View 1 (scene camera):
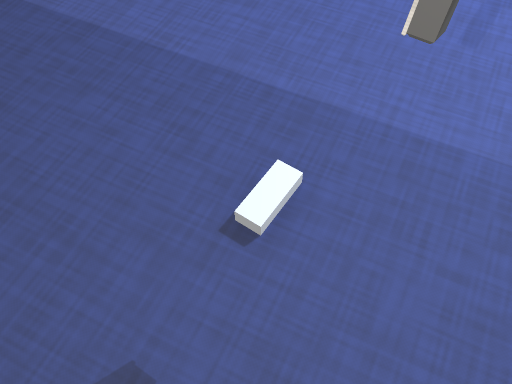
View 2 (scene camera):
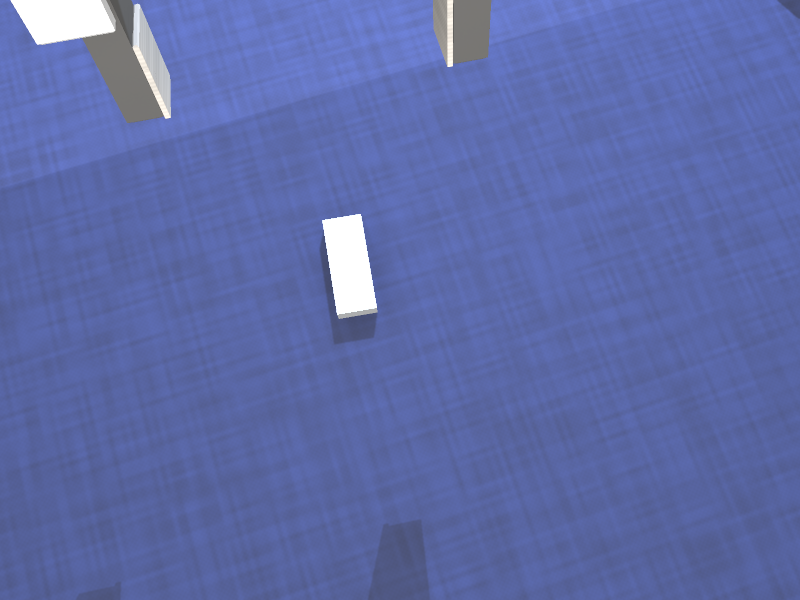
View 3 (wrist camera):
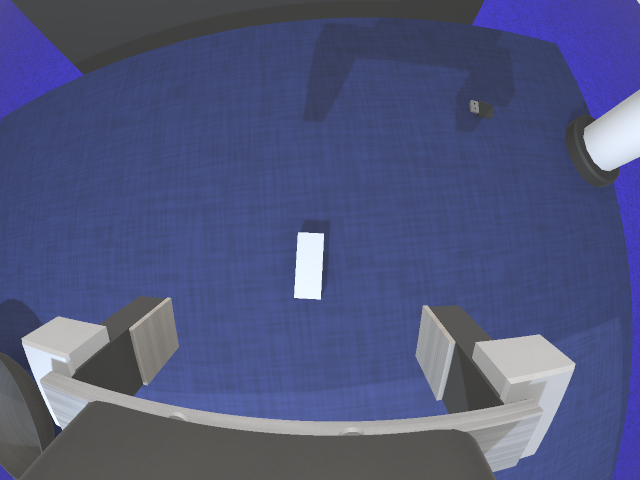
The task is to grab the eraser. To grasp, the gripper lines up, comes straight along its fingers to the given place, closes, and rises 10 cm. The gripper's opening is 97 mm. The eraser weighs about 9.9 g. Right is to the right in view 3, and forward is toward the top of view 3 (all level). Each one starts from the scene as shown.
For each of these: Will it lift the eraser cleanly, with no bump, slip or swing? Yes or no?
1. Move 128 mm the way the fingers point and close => No
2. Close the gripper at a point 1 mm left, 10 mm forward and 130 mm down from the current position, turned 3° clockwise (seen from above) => Yes
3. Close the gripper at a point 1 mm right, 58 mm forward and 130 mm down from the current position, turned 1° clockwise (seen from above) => Yes
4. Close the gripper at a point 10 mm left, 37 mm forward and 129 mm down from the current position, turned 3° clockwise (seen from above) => Yes
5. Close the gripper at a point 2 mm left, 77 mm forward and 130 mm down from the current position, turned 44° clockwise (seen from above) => No
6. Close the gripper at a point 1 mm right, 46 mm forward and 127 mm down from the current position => Yes
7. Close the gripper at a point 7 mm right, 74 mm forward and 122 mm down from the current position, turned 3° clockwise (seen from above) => No
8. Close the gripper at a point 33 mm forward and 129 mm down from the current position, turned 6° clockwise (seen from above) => Yes
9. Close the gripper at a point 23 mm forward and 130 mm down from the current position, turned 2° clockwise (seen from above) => Yes
